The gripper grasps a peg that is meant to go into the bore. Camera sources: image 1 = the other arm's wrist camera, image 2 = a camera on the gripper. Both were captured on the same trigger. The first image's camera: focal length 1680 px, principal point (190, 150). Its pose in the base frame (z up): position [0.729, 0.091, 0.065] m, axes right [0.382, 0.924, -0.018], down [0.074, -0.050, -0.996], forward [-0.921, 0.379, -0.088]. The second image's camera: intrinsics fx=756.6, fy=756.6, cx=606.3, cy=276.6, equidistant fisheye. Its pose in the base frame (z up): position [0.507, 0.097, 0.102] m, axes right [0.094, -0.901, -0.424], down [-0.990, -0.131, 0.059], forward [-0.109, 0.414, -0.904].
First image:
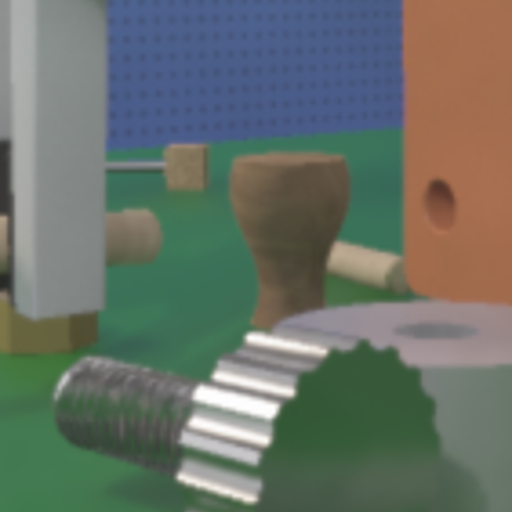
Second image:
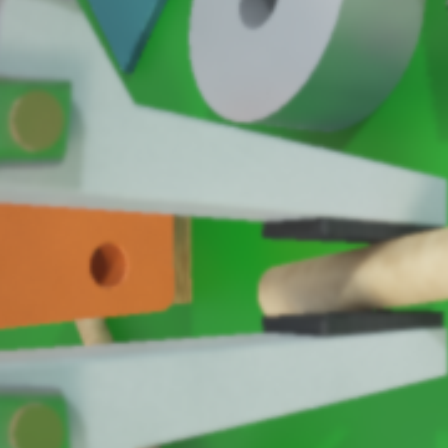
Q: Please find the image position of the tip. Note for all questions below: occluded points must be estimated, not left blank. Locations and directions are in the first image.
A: (148, 237)
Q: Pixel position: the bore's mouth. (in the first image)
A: (439, 206)
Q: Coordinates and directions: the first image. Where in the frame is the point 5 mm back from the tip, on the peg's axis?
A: (121, 238)
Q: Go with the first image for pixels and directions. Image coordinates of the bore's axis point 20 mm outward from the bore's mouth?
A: (338, 215)
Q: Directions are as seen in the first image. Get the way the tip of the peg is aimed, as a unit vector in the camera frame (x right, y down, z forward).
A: [0.79, -0.01, 0.61]
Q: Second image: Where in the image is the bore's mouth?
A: (109, 265)
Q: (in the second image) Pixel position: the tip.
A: (278, 294)
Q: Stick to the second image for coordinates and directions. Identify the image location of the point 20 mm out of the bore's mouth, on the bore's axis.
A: (158, 267)
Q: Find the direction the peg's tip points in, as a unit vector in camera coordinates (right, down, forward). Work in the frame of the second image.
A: [-0.87, 0.12, 0.48]
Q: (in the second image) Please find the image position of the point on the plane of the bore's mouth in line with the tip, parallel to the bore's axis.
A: (115, 282)
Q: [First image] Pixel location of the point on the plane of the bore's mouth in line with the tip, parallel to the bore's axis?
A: (427, 211)
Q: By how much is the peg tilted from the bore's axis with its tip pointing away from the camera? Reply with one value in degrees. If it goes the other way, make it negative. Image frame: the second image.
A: 4
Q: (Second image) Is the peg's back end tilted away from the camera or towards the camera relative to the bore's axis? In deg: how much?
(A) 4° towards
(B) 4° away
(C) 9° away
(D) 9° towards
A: A
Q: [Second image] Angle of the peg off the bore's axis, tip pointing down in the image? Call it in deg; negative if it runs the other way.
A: 9
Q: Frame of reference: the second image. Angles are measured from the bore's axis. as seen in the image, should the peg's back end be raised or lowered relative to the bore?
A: it should be lowered.
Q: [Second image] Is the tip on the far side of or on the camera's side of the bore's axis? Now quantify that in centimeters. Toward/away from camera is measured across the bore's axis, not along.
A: 0.2 cm to the far side
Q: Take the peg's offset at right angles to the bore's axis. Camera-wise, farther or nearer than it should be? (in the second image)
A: Farther
